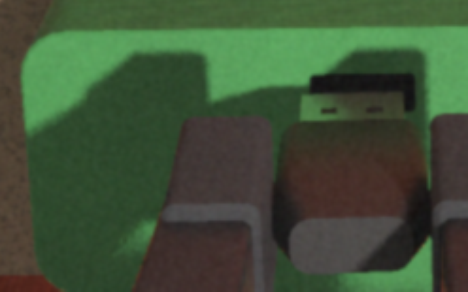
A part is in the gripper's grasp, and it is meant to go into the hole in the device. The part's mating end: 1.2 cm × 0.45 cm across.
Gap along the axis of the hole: 3 mm
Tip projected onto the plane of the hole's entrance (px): [352, 99]

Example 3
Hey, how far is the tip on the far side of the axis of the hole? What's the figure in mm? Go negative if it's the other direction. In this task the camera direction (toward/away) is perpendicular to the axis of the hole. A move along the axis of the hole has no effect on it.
+1

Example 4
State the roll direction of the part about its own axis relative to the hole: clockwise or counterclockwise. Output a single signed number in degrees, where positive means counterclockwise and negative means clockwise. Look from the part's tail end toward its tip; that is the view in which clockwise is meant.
0
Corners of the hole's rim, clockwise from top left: [309, 74], [415, 72], [415, 112], [310, 113]
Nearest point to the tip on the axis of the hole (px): [362, 104]
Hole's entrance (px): [362, 93]
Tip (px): [352, 111]
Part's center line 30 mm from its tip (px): [351, 219]
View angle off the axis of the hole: 27°

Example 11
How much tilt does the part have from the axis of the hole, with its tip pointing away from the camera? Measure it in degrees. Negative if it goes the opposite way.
+7

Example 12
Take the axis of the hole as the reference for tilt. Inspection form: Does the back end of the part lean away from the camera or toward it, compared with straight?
The back end leans 7° toward the camera.

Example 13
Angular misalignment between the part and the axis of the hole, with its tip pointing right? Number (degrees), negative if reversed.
-1
